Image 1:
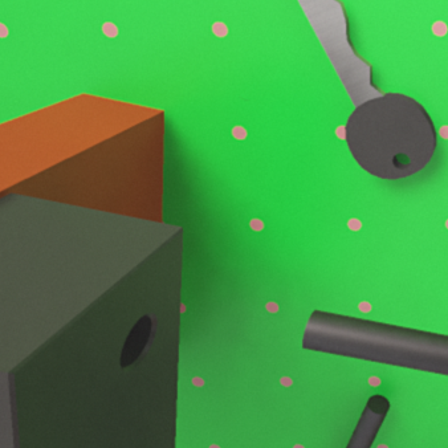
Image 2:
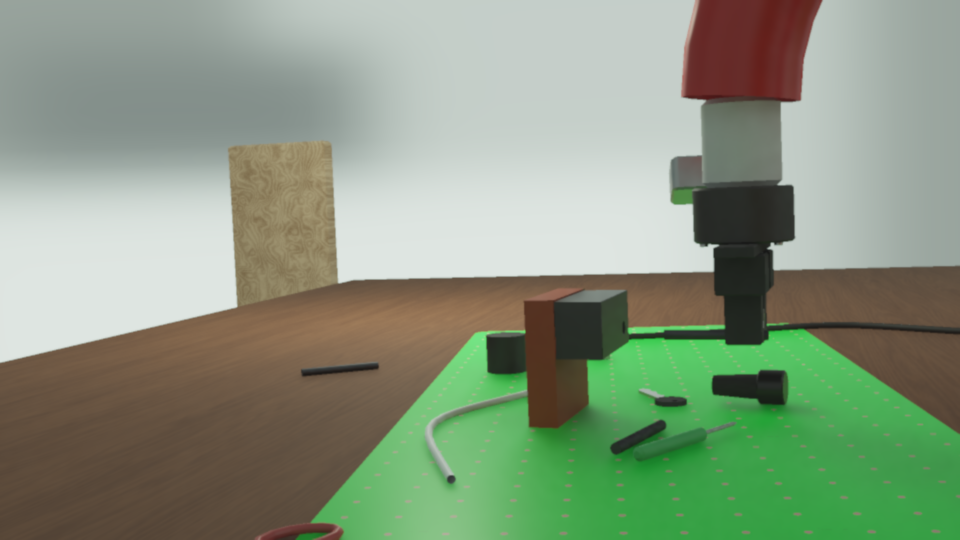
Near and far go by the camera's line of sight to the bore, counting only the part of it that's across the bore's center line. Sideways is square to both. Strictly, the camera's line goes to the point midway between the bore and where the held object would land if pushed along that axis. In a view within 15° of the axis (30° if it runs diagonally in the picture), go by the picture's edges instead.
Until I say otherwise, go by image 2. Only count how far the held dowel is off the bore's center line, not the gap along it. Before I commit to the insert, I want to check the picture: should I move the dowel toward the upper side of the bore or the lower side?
Move it toward the upper side in the picture.
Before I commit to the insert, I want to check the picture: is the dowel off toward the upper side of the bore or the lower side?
It's off toward the lower side in the picture.
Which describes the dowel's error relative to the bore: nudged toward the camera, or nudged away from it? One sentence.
It's nudged away from the camera.
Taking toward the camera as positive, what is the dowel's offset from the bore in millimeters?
-5 mm
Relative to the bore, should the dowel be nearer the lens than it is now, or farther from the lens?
Nearer
